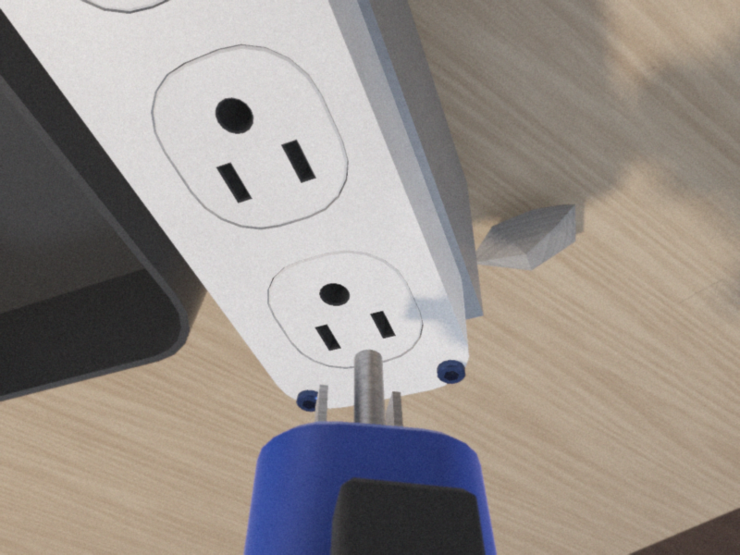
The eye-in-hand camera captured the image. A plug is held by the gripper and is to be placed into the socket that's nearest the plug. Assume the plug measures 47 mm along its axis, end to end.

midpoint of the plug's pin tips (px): (362, 379)
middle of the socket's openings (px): (345, 314)
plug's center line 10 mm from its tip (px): (362, 429)
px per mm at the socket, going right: 4.8
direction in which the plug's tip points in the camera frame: [-0.02, -0.66, 0.75]
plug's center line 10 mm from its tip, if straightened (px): (357, 428)
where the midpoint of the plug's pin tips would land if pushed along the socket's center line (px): (370, 292)
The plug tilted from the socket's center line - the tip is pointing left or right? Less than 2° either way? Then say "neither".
left
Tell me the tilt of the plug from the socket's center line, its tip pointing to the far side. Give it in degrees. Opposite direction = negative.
-1
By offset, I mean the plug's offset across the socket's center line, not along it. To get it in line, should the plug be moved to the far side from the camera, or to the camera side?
To the far side from the camera, 7.0 mm.
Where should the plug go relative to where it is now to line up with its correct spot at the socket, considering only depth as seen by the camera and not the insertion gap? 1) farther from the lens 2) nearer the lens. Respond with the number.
1
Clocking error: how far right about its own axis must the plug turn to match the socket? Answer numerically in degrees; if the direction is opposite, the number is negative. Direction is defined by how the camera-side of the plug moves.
-31
